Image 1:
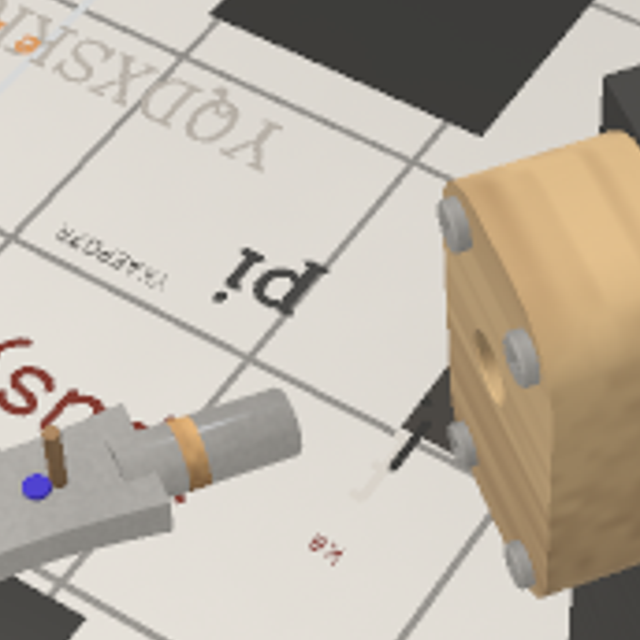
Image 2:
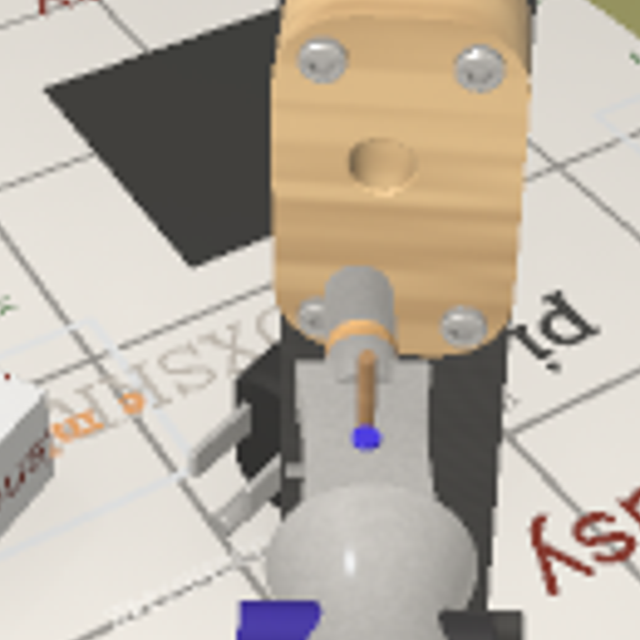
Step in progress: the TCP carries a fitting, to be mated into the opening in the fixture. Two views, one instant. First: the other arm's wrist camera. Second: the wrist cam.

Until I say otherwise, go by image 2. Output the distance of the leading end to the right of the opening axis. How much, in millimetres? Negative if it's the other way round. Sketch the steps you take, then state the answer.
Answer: Leading end at [358, 292], opening at [382, 166]
Gap along the axis ≈ 20.1 mm
Pushed straight in, it lands at [369, 165]
Its miss has a component of 12.6 px to the left
Scale that way ≈ 9.25 px/mm
Offset = 12.6 / 9.25 = 1.4 mm
So: -1.4
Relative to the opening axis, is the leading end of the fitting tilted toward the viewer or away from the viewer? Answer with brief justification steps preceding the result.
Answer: If it were straight, the fitting would be seen about 43° from end-on
It's seen about 36° from end-on
Its back end leans 43 - 36 = 7° toward the viewer, so its leading end points away from the viewer
So: Away
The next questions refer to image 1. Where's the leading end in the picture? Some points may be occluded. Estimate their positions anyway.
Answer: [288, 421]
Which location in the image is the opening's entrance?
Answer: [489, 367]
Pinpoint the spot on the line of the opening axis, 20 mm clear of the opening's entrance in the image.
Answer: [293, 431]
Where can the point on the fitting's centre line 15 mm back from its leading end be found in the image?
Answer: [139, 469]
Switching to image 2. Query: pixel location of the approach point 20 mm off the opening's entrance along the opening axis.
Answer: [372, 292]
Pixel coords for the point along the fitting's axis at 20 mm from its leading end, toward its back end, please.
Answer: [364, 424]
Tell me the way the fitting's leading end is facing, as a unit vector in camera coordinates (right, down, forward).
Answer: [0.03, -0.41, 0.91]
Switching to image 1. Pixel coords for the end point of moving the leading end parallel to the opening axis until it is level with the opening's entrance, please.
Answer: [484, 357]
